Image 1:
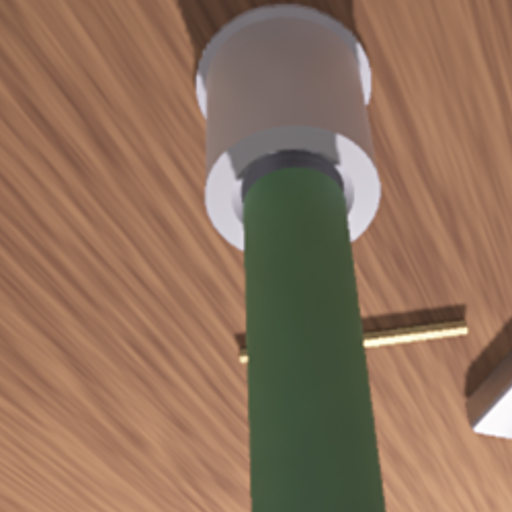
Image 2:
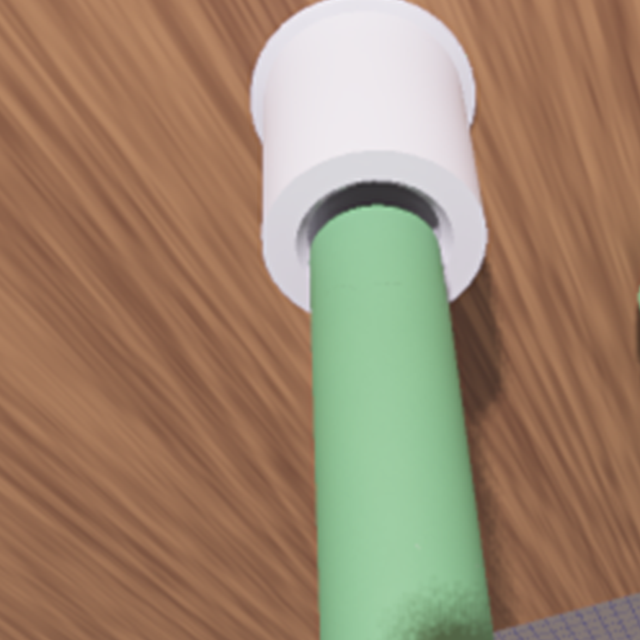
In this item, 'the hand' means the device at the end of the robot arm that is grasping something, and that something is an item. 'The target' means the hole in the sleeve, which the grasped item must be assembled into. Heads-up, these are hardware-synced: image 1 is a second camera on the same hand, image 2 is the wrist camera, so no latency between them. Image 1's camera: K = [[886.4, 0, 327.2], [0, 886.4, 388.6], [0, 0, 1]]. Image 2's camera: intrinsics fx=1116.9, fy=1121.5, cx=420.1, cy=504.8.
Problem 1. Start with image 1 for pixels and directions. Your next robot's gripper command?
It's lined up and straight, so push it straight in.
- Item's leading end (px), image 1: [294, 208]
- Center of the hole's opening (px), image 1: [293, 198]
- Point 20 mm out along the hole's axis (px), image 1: [299, 275]
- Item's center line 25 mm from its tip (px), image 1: [302, 309]
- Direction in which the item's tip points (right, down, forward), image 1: [-0.08, -0.80, 0.60]
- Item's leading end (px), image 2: [375, 260]
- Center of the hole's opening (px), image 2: [375, 245]
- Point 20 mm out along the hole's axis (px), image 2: [383, 343]
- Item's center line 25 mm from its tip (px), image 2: [386, 388]
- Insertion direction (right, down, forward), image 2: [-0.08, -0.80, 0.60]
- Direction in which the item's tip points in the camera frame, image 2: [-0.08, -0.80, 0.60]
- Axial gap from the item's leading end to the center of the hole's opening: 0.31 cm
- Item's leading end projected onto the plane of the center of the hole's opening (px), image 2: [374, 246]
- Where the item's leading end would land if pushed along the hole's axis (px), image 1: [293, 197]
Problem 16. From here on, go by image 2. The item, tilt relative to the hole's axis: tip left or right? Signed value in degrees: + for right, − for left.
-0.1
